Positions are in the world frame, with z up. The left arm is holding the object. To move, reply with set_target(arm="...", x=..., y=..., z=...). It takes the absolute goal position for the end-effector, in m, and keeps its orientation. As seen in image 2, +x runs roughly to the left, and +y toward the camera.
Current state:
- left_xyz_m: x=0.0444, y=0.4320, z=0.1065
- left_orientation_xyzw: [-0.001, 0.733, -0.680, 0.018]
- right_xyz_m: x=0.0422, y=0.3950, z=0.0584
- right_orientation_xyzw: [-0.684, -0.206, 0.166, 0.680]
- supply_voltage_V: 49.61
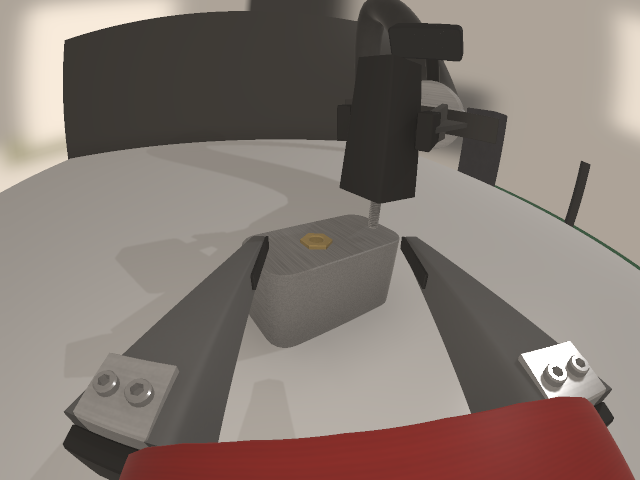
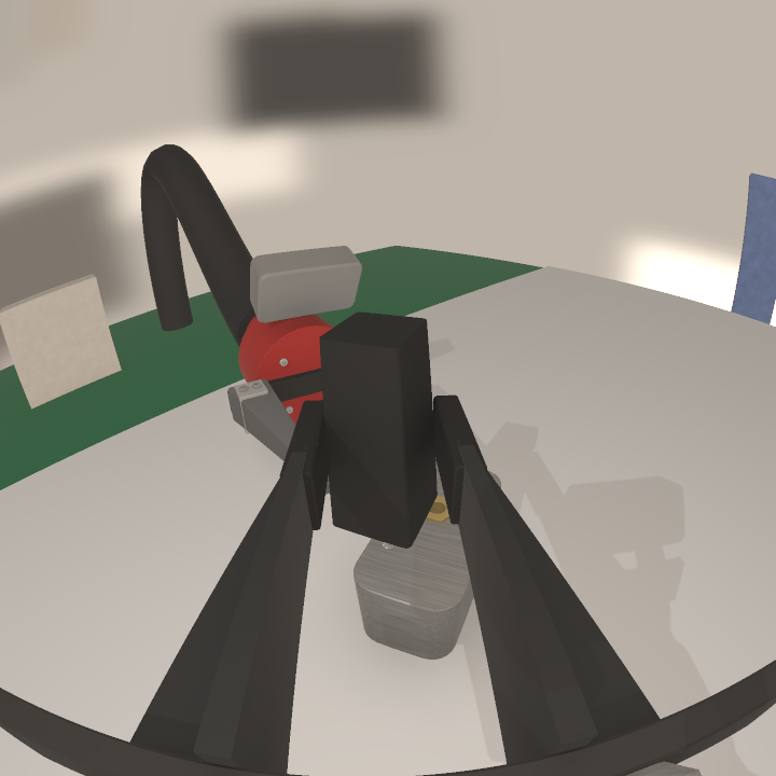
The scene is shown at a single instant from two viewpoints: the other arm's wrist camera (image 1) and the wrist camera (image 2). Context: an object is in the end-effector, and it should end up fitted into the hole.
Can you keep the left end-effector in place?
set_target(arm="left", x=0.0444, y=0.4320, z=0.1065)
